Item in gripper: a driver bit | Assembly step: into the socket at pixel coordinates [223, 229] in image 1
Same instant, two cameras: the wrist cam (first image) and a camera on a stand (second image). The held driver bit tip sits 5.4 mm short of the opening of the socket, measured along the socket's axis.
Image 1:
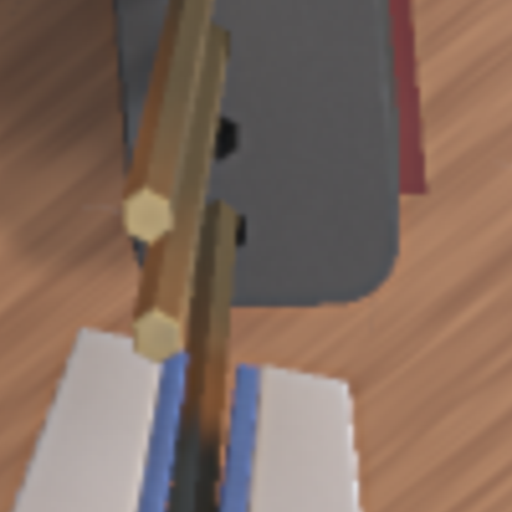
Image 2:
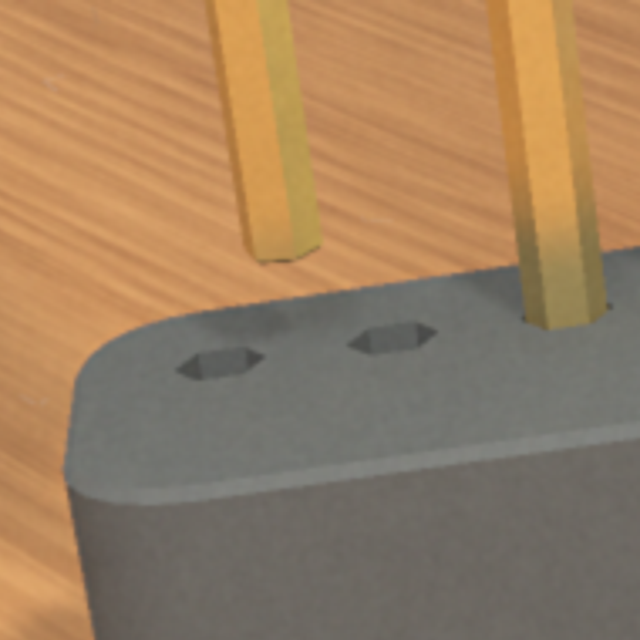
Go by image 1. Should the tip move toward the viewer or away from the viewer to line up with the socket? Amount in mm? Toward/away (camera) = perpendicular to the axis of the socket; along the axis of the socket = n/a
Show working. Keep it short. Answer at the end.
Image 1: tip at x=217, y=219, socket at x=223, y=229
Image 2: tip at x=284, y=251, socket at x=220, y=363
Let g be the gap along the axis, d the offset away from image 1's camera, and s the offset to the right in image 1
s ≈ -0.7 mm
In image 1 it looks -0.7 mm out along the axis: 0.5 g + 0.86 d = -0.7
In image 2 it looks 4.9 mm out along the axis: 0.94 g + 0.1 d - 0.32 s = 4.9
Solving: g = 5.4 mm, d = -4.0 mm
Answer: away, 4.0 mm
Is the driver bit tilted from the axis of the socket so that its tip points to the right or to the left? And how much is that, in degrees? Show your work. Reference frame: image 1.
Tip at x=217, y=219
30 mm back along its center line: x=198, y=440
If it were straight, that would be at x=185, y=441
The difference has a component of 12.5 px to the right
At about 12.94 px/mm, that's 12.5 / 12.94 = 1.0 mm
Its tail end leans asin(1.0 / 30) = 2° that way, so its tip points to the left
Answer: left, 2°
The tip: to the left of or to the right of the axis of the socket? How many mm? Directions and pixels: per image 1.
left, 0.7 mm
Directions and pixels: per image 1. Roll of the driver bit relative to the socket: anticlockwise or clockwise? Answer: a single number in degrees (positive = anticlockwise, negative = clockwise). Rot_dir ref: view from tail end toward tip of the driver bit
-12
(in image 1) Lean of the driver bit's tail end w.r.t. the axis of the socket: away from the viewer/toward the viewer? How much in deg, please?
0°
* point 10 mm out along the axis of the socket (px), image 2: x=189, y=173
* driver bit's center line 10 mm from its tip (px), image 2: x=254, y=57
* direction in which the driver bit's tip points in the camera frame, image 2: [0.17, 0.86, 0.49]
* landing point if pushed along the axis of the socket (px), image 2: x=300, y=353
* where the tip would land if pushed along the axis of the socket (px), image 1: x=222, y=186
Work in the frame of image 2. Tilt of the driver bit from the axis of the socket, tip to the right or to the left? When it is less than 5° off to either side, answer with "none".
none
